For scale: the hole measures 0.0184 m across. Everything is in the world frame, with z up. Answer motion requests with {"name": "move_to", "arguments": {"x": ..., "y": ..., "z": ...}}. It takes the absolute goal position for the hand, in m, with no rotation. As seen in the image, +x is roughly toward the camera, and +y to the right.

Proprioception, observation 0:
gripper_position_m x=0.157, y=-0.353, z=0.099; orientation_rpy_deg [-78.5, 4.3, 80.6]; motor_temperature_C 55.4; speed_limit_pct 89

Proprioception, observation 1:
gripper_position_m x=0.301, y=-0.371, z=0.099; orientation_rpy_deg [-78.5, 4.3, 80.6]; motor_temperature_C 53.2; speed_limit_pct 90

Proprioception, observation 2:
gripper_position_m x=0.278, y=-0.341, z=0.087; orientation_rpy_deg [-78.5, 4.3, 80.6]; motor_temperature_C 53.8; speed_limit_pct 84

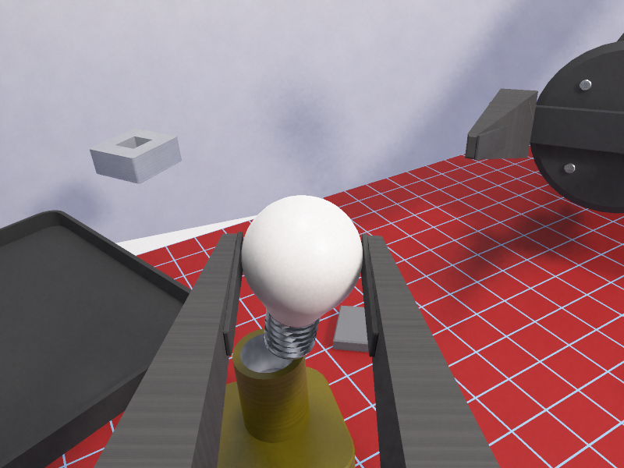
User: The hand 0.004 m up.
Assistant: {"name": "move_to", "arguments": {"x": 0.278, "y": -0.341, "z": 0.091}}
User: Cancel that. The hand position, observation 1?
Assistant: x=0.301, y=-0.371, z=0.099
